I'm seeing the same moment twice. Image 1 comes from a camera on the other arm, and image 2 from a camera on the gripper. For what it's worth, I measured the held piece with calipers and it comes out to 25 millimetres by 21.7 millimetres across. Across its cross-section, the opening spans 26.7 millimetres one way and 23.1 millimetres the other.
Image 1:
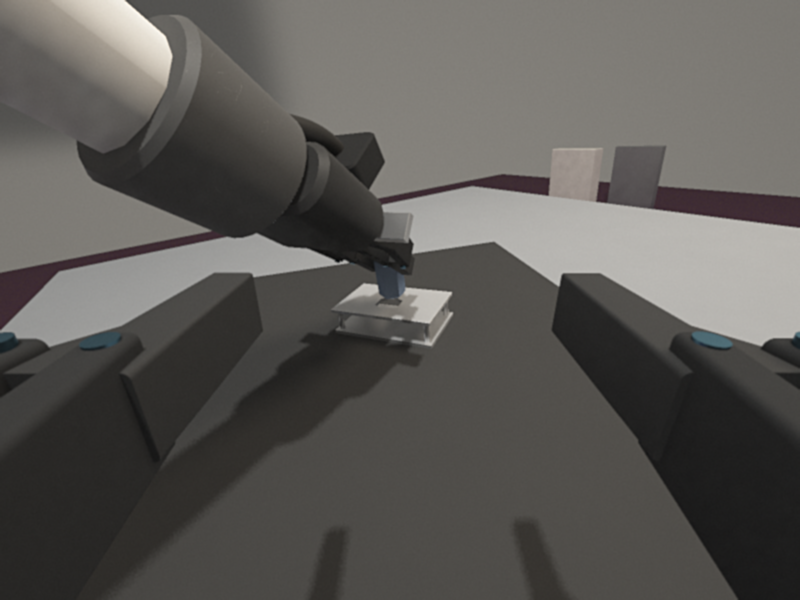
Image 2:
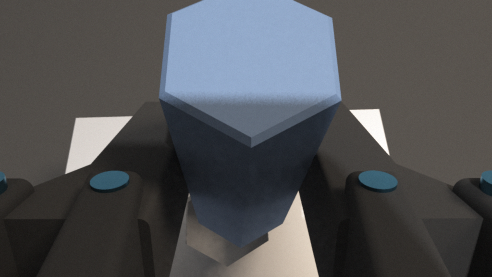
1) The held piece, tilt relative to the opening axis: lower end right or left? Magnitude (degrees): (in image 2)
1° left
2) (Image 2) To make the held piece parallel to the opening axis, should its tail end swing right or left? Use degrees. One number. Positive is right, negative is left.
-1
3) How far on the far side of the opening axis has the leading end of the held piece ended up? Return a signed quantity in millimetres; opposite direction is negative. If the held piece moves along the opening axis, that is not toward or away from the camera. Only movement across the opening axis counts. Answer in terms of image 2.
+1
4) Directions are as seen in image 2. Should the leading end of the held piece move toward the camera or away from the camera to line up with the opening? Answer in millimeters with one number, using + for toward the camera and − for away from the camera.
+1
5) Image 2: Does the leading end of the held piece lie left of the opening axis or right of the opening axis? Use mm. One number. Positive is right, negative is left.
+4
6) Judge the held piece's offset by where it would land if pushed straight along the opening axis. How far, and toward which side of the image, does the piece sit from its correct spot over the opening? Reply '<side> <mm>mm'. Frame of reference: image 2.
right 4mm
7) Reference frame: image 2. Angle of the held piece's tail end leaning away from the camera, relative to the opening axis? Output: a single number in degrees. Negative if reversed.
-4
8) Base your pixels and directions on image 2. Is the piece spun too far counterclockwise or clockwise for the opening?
Clockwise
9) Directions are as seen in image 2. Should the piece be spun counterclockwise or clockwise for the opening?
Counterclockwise
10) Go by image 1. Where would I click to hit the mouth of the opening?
(388, 302)
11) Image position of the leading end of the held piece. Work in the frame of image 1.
(392, 293)
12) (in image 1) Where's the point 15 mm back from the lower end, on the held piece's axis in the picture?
(390, 278)
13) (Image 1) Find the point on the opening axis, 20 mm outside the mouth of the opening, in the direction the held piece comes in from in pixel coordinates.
(386, 283)
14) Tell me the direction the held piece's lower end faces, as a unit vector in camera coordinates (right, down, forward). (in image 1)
[0.10, 0.86, 0.51]
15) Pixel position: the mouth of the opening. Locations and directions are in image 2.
(226, 218)
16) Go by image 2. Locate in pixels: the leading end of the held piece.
(240, 200)
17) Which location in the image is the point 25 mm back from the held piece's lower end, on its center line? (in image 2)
(243, 167)
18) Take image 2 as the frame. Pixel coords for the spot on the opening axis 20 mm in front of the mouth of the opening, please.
(223, 193)
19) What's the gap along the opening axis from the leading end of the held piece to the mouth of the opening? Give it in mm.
10 mm
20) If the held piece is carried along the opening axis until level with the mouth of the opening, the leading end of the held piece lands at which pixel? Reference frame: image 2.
(241, 212)
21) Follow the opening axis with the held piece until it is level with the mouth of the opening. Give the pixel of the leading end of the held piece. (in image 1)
(393, 302)
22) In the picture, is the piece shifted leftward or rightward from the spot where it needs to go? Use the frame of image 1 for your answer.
It's shifted rightward.
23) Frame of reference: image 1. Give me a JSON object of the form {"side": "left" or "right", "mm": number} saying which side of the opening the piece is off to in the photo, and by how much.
{"side": "right", "mm": 4}
